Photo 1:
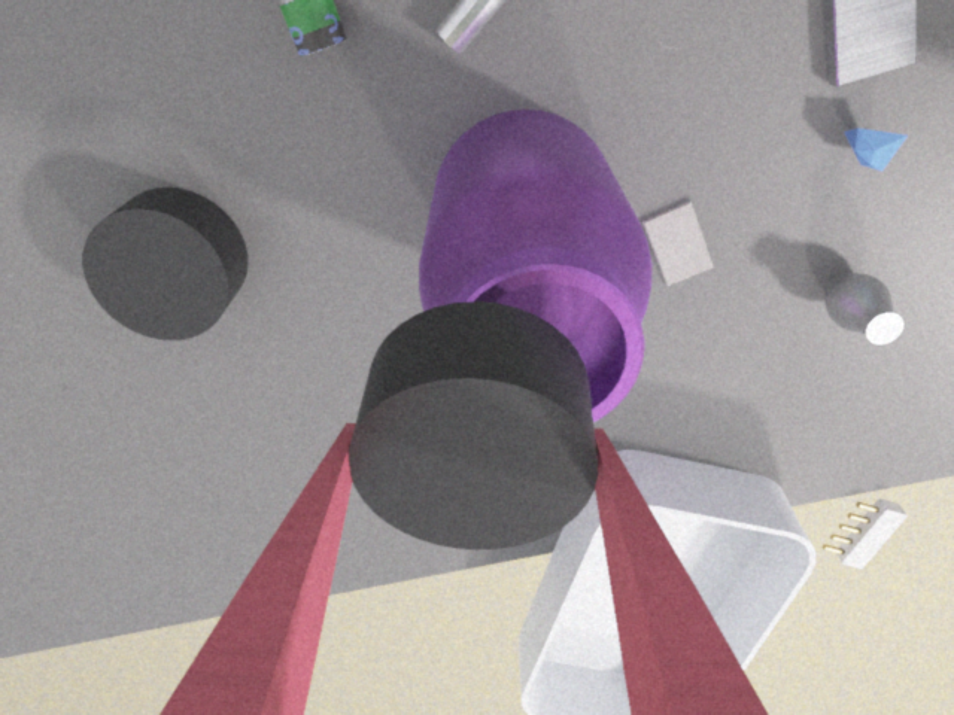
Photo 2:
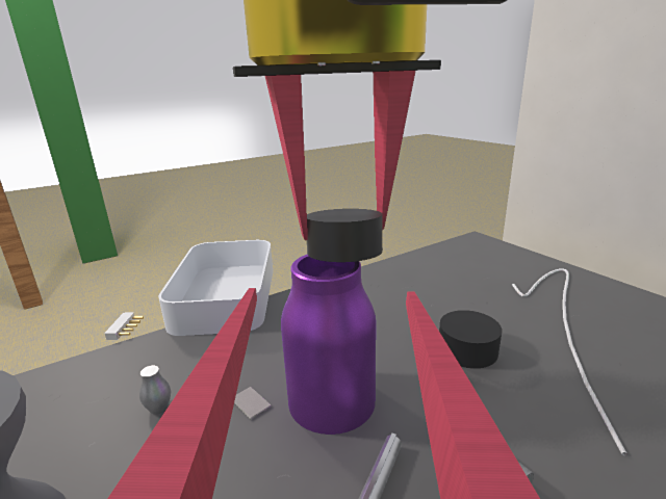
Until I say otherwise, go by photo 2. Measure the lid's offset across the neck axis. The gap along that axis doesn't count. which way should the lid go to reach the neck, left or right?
left
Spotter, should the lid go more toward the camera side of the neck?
Yes
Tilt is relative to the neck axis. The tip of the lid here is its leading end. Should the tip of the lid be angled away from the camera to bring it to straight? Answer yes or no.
yes
